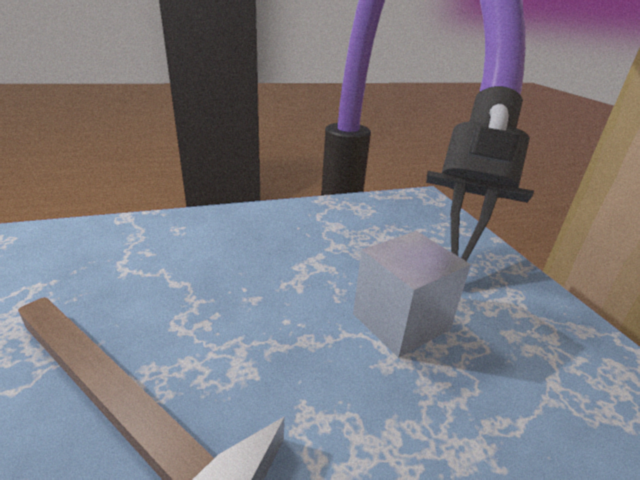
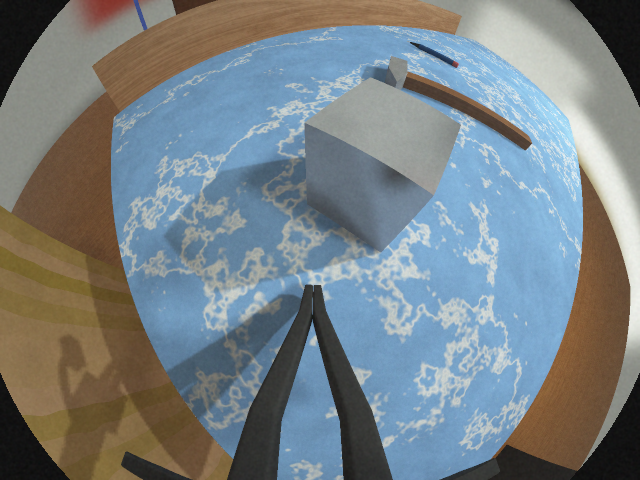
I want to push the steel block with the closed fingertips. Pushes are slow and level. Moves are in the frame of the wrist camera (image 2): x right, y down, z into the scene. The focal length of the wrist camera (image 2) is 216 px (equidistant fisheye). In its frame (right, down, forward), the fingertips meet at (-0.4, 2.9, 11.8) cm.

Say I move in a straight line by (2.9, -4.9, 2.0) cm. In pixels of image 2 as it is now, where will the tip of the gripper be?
(359, 208)

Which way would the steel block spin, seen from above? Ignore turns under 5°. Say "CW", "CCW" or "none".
none
